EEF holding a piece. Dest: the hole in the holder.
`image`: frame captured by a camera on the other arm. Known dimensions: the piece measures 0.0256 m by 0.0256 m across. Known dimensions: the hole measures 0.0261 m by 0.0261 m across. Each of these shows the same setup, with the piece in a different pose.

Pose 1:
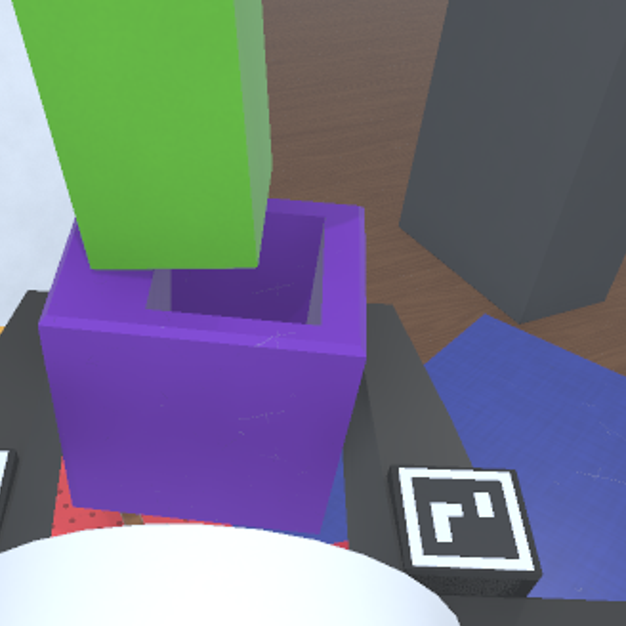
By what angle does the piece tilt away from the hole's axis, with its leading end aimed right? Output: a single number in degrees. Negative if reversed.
9
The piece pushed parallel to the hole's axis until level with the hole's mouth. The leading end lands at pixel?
(186, 231)
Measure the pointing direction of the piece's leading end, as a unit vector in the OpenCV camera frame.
[0.13, 0.61, 0.78]

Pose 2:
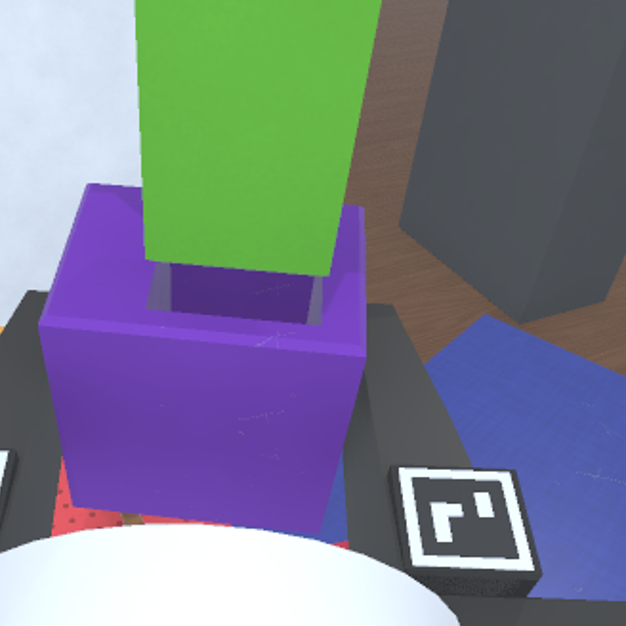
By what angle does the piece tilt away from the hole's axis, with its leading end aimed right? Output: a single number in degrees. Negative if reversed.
0
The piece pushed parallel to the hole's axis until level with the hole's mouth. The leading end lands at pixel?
(240, 260)
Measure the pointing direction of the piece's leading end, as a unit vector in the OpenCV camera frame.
[-0.01, 0.61, 0.79]

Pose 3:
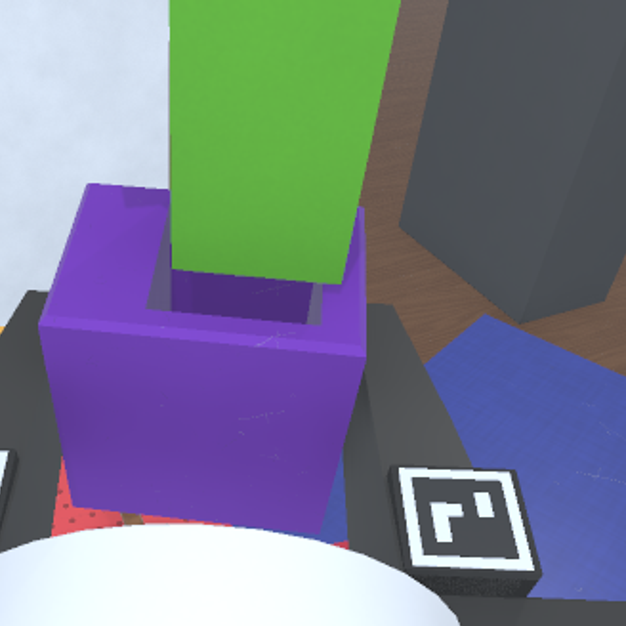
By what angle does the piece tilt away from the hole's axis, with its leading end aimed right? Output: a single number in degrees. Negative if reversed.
0
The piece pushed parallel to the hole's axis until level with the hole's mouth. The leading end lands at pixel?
(260, 235)
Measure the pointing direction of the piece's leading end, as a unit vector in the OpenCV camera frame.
[-0.01, 0.61, 0.79]

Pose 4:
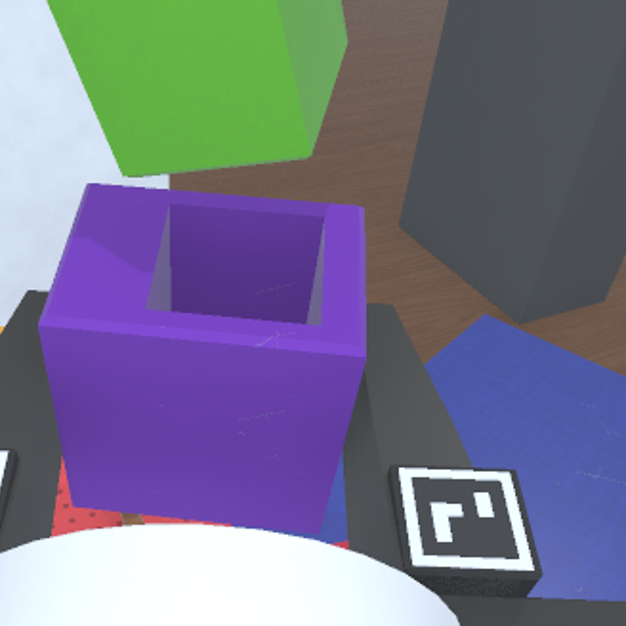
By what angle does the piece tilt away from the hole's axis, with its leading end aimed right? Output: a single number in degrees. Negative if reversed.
19
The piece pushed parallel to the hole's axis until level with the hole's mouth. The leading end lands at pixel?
(230, 255)
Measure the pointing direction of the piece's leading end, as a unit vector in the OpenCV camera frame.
[0.30, 0.60, 0.74]

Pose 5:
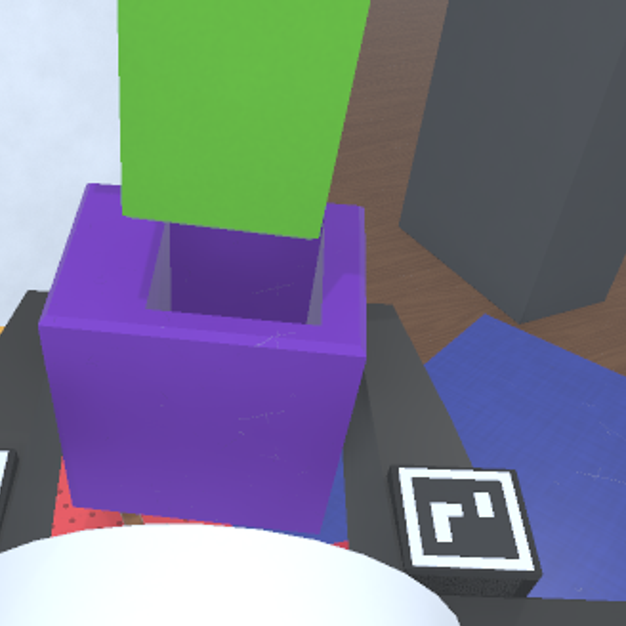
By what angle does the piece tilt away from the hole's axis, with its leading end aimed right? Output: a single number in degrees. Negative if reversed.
-2
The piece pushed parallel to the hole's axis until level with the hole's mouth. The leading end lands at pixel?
(223, 267)
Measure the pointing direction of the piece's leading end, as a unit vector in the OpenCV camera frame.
[-0.05, 0.61, 0.79]

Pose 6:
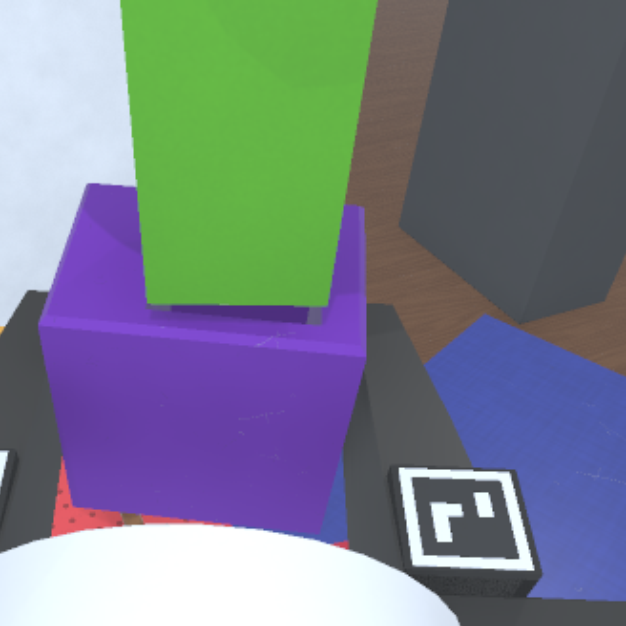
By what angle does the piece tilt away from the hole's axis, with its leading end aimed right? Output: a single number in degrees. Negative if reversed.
2
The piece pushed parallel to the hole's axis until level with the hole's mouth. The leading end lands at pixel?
(235, 268)
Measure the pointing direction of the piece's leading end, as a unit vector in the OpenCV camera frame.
[0.02, 0.58, 0.81]

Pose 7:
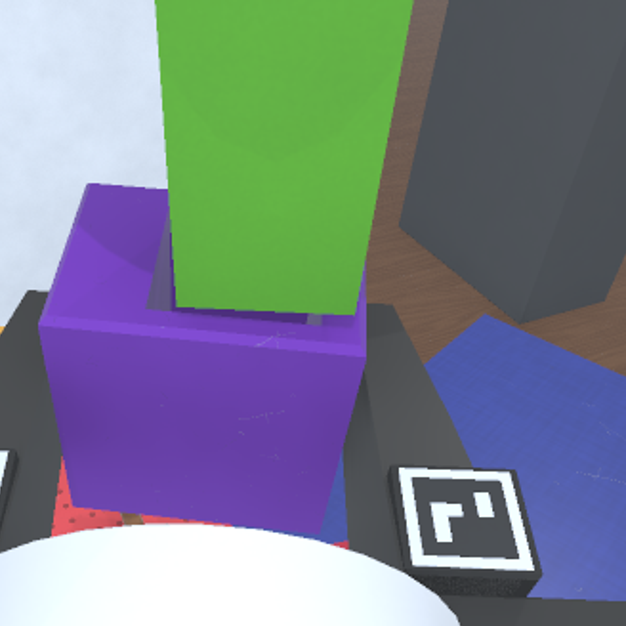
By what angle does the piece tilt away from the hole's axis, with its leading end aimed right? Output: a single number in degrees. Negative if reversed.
2
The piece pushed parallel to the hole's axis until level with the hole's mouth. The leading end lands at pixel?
(267, 267)
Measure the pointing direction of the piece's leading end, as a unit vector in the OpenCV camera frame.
[0.03, 0.57, 0.82]

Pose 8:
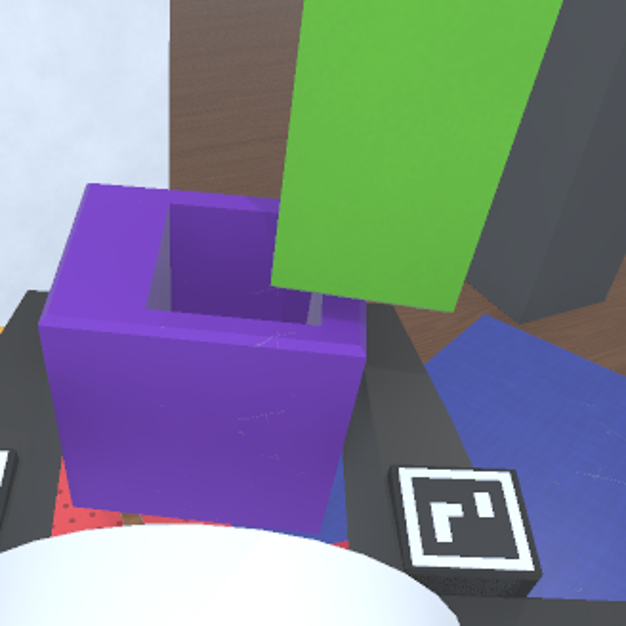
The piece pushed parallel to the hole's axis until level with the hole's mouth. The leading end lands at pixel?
(360, 272)
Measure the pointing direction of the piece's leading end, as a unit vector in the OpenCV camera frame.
[-0.02, 0.64, 0.77]
